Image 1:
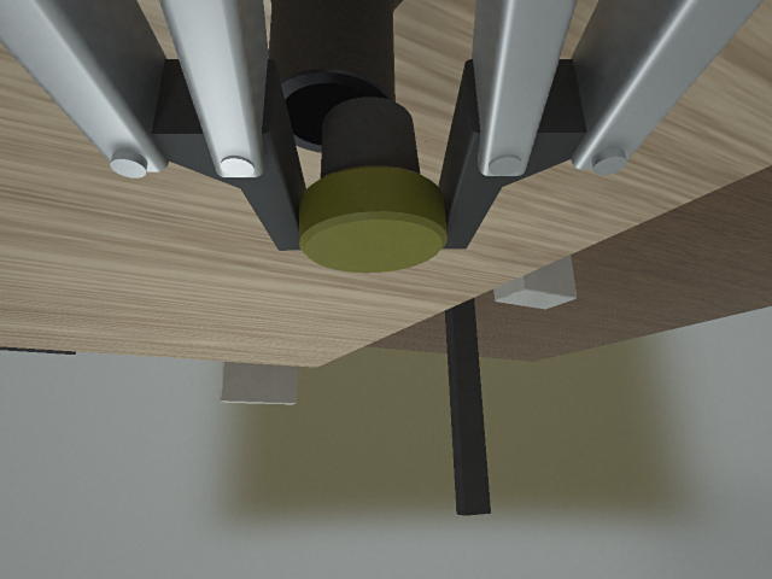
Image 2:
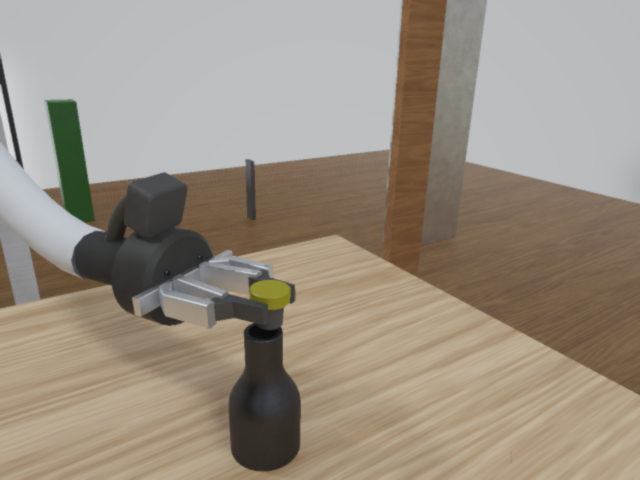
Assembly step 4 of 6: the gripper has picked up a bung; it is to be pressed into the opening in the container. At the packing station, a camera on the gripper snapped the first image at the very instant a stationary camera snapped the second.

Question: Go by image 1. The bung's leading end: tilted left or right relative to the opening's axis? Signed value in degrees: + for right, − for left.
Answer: -2

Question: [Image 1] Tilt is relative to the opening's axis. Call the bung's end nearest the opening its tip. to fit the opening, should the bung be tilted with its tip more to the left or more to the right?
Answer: right

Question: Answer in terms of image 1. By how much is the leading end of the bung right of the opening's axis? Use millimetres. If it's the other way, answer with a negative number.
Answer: 7.6

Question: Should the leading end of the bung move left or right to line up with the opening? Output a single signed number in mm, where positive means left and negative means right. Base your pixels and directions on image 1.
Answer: 7.6

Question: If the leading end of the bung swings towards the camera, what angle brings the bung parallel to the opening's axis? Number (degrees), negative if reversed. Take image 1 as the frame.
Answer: 0

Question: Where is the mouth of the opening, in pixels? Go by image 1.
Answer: (331, 117)

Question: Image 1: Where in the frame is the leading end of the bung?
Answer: (368, 127)

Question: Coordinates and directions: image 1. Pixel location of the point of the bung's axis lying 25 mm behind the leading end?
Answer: (373, 239)

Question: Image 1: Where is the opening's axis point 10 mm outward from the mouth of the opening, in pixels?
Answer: (330, 159)

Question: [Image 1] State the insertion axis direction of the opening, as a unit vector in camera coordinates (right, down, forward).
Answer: [-0.02, -0.95, 0.32]

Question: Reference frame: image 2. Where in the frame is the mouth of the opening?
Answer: (263, 330)

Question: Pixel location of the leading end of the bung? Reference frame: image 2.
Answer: (269, 322)

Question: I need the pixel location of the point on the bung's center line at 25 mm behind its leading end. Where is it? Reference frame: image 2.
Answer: (270, 290)

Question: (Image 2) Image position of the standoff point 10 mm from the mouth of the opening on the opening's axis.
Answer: (263, 318)

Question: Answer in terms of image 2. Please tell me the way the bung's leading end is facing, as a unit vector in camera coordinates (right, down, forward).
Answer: [-0.05, 0.94, 0.34]

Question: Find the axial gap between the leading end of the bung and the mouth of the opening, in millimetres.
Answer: 2.3 mm

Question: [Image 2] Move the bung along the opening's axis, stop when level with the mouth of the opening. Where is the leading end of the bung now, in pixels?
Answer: (269, 325)

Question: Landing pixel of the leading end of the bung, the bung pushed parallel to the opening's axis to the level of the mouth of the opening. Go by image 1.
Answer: (368, 117)

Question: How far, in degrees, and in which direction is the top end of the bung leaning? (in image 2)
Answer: 2° to the right

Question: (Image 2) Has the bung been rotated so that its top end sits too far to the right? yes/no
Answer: yes

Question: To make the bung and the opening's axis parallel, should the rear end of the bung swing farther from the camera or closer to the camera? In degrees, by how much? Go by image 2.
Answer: closer, 1 degree
